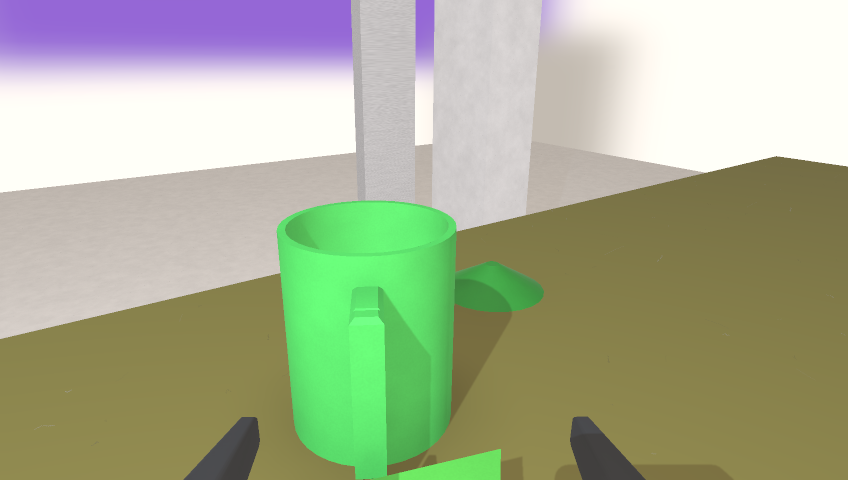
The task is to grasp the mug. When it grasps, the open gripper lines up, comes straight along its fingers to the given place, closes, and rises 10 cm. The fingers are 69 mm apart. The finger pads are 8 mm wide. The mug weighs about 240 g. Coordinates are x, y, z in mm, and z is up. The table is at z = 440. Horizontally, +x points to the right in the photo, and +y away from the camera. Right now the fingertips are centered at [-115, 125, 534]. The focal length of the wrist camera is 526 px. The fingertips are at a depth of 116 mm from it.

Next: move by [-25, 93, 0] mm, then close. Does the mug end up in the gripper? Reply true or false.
false

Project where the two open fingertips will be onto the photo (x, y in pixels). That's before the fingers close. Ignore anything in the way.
[264, 266] and [443, 266]

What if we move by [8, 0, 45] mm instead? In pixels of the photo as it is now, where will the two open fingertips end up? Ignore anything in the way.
[275, 238] and [634, 240]

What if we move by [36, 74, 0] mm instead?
[422, 288] and [617, 288]

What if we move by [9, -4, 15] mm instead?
[287, 383] and [626, 383]

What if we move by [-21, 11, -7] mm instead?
[188, 420] and [470, 419]

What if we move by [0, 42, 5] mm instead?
[299, 317] and [535, 318]
